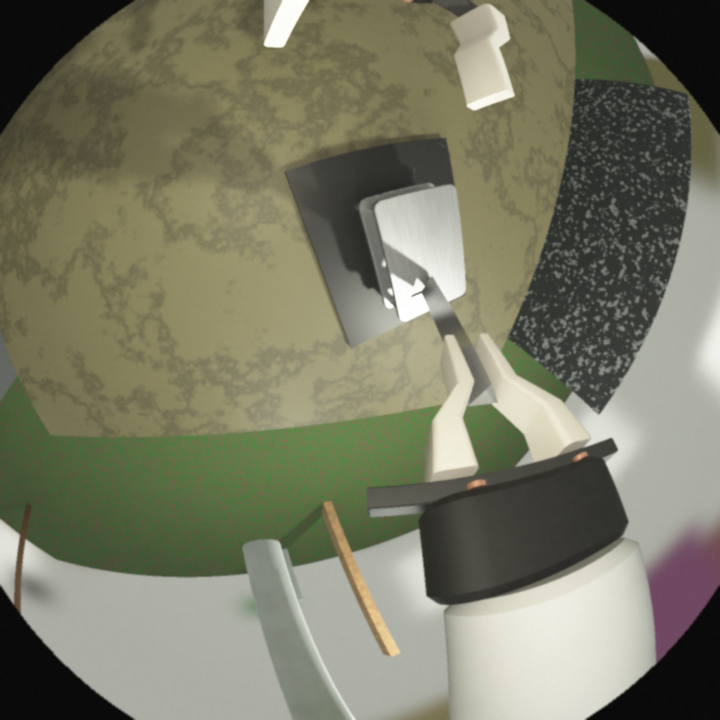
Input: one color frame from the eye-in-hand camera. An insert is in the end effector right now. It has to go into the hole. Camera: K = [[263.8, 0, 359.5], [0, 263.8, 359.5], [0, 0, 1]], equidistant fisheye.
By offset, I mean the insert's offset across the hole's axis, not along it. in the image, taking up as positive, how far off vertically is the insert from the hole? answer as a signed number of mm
+5.0 mm
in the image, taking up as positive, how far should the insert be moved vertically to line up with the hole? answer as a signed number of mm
-5.0 mm
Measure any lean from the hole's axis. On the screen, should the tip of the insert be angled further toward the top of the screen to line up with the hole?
No
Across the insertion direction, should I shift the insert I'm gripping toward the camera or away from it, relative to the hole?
I should shift it toward the camera.
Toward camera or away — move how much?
4.9 mm toward the camera.
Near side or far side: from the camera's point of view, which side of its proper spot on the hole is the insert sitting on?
Far side
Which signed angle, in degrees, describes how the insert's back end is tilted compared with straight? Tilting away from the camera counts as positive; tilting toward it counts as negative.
-15°
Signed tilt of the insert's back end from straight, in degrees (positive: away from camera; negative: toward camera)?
-15°
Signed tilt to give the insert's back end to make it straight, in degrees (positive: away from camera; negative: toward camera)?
+15°
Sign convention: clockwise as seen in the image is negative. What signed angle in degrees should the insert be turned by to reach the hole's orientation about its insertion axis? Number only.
11
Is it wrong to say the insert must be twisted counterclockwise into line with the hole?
No
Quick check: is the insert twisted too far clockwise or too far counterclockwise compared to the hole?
clockwise
